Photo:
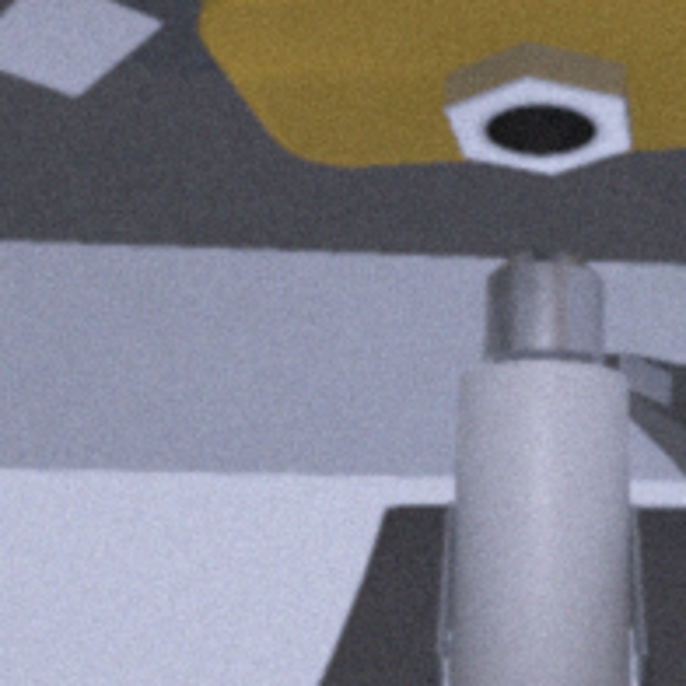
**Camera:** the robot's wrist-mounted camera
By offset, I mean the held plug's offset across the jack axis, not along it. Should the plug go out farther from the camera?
Yes
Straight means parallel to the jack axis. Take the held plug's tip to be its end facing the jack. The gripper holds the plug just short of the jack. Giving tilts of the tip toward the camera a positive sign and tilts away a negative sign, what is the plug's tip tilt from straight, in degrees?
+3°
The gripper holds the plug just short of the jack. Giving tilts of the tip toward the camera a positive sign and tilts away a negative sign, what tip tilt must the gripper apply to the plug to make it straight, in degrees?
-3°
